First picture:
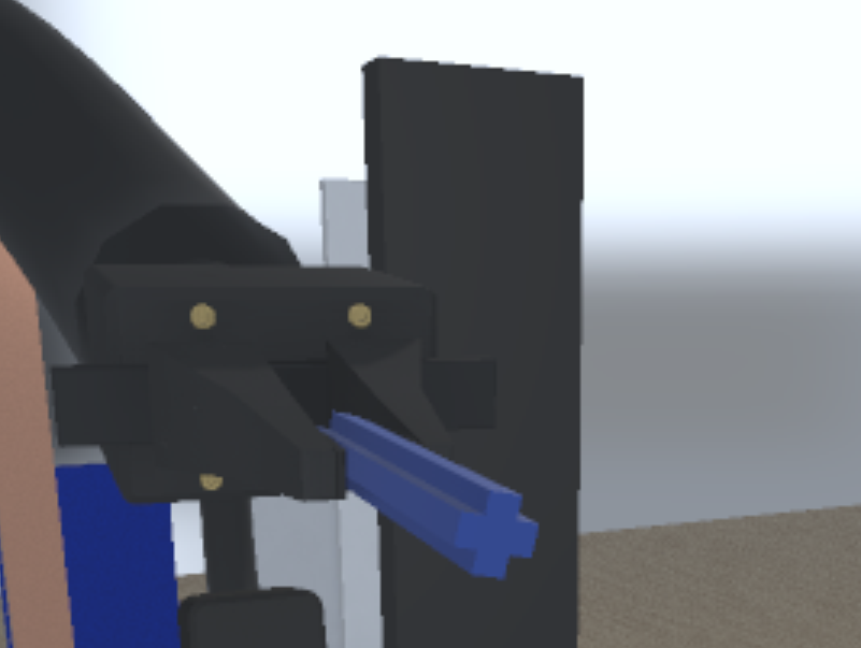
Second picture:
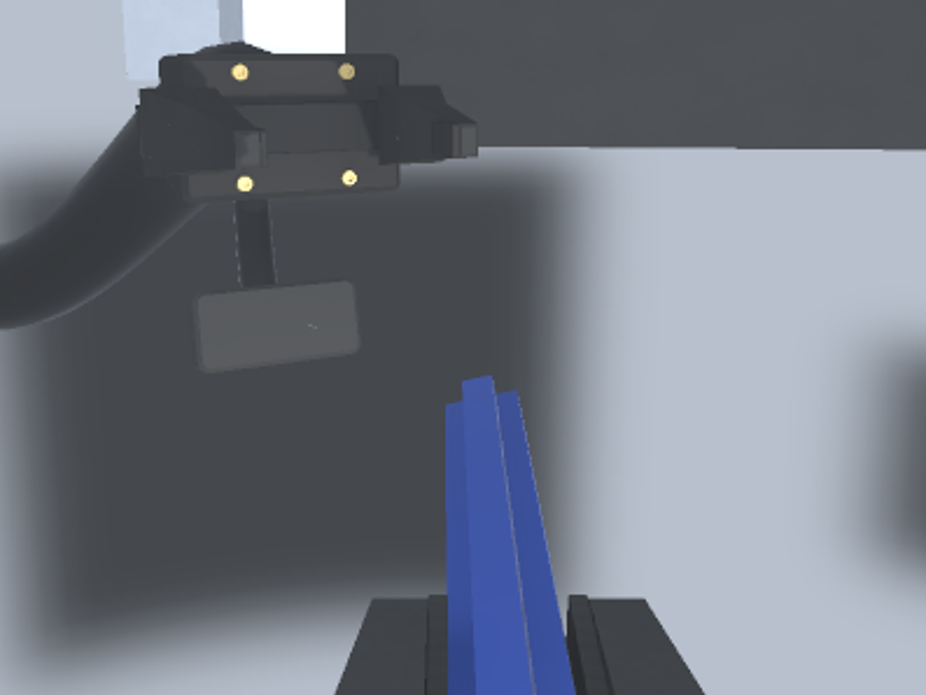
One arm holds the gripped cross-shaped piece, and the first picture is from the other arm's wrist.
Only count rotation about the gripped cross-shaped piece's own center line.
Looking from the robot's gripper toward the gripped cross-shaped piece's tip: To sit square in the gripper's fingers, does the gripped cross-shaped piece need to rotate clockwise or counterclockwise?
clockwise

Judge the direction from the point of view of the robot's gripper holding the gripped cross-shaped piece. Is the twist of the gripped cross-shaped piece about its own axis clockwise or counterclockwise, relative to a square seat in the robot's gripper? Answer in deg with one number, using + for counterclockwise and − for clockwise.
+13

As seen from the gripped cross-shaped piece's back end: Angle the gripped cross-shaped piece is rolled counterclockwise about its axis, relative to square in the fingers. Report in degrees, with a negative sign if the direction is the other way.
+13

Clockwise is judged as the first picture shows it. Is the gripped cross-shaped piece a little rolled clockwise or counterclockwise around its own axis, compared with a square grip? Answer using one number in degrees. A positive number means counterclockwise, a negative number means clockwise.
-13
